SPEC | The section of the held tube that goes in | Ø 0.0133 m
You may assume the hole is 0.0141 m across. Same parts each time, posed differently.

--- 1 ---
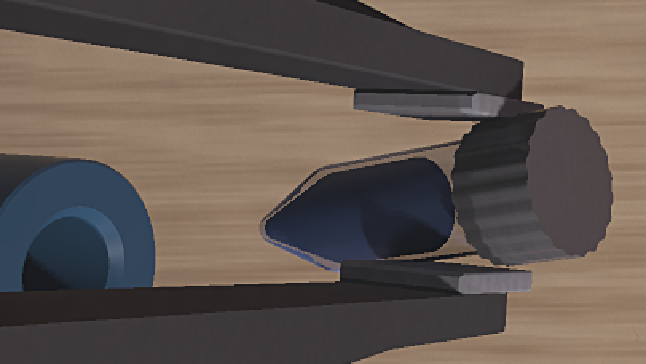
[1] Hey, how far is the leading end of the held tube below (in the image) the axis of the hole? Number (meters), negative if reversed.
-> -0.008
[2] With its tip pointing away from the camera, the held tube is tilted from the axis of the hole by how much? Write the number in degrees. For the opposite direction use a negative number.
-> 9
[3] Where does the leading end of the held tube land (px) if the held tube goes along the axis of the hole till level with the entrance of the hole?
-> (139, 217)
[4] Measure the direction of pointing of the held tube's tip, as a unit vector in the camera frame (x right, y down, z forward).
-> [-0.83, 0.16, 0.54]

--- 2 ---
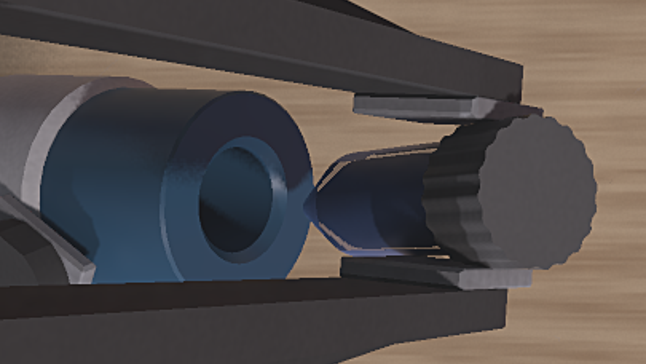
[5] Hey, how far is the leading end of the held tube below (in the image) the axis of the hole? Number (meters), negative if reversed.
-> 0.000
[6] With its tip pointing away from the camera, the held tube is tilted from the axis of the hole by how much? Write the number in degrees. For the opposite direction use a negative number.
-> 21
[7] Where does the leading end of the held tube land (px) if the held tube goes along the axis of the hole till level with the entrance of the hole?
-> (273, 204)
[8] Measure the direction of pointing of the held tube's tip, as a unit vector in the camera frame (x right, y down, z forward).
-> [-0.66, 0.09, 0.74]

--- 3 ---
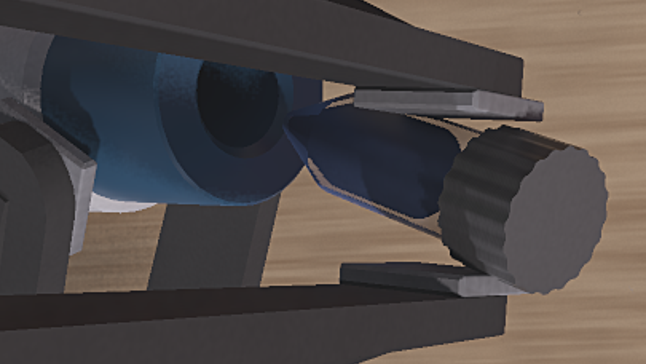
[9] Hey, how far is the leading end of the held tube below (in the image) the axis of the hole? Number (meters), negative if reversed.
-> 0.004
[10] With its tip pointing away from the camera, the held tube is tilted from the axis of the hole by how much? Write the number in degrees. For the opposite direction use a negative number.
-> 9
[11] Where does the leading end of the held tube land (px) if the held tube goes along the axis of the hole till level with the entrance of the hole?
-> (277, 122)
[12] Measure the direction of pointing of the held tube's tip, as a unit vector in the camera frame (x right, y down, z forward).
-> [-0.74, -0.22, 0.63]

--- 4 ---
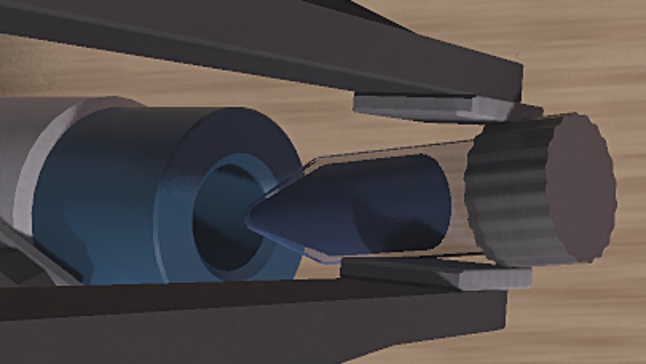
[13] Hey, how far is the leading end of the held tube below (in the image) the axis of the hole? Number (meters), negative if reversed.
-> 0.000
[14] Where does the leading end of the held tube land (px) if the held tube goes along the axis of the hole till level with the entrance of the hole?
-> (219, 215)
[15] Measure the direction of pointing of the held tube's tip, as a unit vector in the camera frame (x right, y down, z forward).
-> [-0.88, 0.11, 0.46]

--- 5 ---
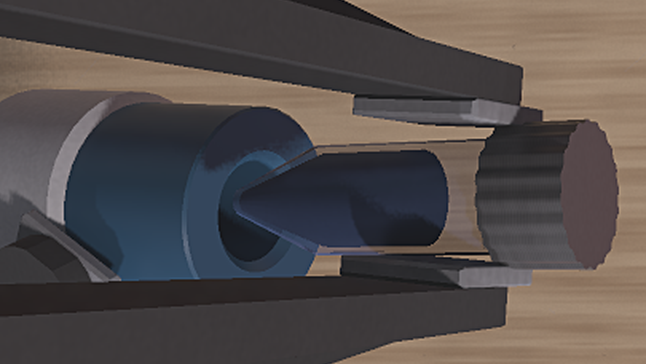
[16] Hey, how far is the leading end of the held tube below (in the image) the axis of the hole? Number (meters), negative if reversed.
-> -0.001
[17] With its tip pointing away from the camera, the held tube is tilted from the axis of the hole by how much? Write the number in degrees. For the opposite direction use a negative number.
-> -4
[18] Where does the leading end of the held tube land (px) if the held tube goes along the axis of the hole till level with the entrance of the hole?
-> (183, 197)
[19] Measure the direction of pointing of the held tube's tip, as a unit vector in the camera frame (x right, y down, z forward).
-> [-0.92, 0.04, 0.39]

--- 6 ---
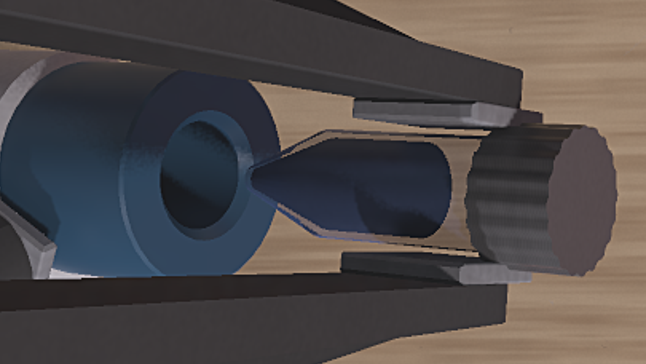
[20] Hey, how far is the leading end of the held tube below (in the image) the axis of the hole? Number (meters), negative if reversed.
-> 0.000
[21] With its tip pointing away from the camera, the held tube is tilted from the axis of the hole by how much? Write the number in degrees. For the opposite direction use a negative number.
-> 0
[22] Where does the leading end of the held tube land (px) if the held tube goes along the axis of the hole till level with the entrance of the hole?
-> (208, 175)
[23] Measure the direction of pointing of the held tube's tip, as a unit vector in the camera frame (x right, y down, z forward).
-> [-0.88, -0.03, 0.47]

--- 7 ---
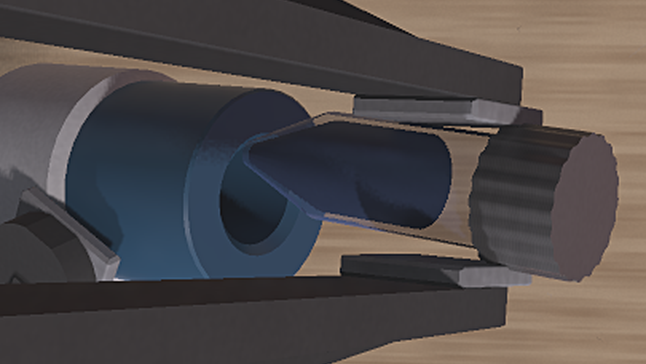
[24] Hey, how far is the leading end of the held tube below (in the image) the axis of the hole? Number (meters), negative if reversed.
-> -0.005
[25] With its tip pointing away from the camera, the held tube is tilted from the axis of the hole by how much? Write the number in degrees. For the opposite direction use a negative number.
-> -1
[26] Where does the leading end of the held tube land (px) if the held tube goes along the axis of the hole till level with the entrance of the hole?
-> (203, 148)
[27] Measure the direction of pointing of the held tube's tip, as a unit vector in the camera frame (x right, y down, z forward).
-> [-0.89, -0.11, 0.44]

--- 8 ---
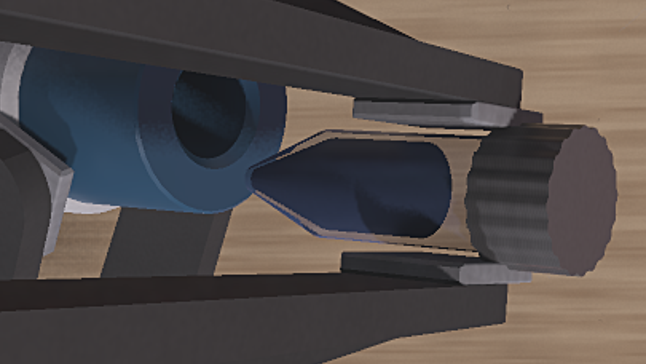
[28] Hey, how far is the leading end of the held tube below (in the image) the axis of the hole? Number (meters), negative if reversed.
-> 0.009
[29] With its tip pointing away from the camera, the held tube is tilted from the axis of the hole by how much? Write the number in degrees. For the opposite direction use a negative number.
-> 0
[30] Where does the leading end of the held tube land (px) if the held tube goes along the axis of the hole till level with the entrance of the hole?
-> (177, 173)
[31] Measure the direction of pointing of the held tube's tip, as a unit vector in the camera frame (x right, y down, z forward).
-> [-0.88, -0.03, 0.47]
